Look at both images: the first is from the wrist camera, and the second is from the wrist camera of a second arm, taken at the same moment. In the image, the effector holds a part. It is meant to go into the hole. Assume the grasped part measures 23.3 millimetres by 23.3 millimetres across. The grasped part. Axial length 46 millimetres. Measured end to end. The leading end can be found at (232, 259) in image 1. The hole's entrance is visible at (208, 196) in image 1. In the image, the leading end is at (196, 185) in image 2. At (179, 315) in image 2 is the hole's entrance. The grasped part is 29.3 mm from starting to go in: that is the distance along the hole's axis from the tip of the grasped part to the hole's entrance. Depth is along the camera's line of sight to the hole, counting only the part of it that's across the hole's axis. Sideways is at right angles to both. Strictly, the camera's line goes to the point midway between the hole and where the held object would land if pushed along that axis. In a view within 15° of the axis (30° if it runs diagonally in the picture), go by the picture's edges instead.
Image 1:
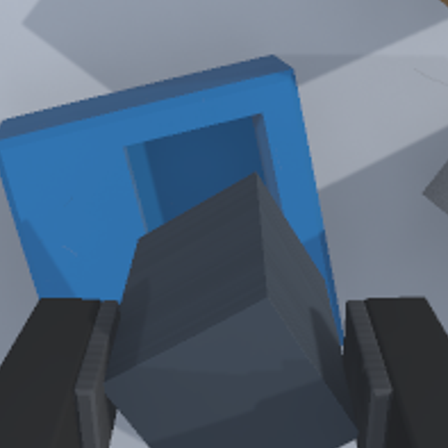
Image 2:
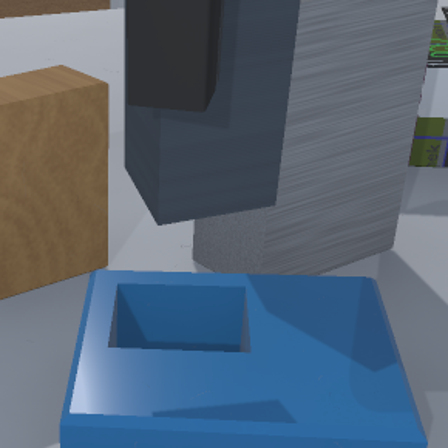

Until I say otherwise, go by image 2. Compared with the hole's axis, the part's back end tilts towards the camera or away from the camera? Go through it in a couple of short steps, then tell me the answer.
If it were straight, the part would be seen about 69° from end-on
It's seen about 60° from end-on
Its back end leans 69 - 60 = 9° towards the camera, so its leading end points away from the camera
Answer: Towards
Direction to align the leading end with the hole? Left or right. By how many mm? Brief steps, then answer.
Leading end at (196, 185), hole at (179, 315)
Gap along the axis ≈ 29.3 mm
Pushed straight in, it lands at (189, 316)
Its miss has a component of 9.5 px right
Scale that way ≈ 4.71 px/mm
Offset = 9.5 / 4.71 = 2.0 mm
Answer: 2.0 mm left
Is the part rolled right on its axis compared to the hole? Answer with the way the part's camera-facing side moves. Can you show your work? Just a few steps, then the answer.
Across its leading end, its midline runs from (140, 195) to (253, 176)
Matched to the hole, that would run from (137, 184) to (257, 186)
So it's rolled about 19° right
Answer: Yes
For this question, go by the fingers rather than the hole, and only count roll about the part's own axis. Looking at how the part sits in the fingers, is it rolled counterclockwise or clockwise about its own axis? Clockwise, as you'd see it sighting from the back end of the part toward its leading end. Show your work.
Across its leading end, its midline runs from (140, 195) to (253, 176)
Square in the fingers, that would run from (139, 178) to (256, 192)
So it's rolled about 31° counterclockwise
Answer: Counterclockwise
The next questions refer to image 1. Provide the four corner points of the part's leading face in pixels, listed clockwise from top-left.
(138, 238), (256, 171), (324, 279), (210, 340)
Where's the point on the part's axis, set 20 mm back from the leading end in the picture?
(232, 314)
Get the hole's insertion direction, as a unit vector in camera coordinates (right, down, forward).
[-0.16, -0.22, 0.96]
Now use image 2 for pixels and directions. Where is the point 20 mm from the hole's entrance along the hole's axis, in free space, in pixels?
(184, 229)
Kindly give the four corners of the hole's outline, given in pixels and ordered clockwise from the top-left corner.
(117, 283), (245, 286), (251, 352), (107, 347)
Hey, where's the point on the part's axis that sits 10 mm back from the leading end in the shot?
(199, 139)
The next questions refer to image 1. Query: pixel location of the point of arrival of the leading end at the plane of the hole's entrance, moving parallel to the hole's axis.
(210, 205)
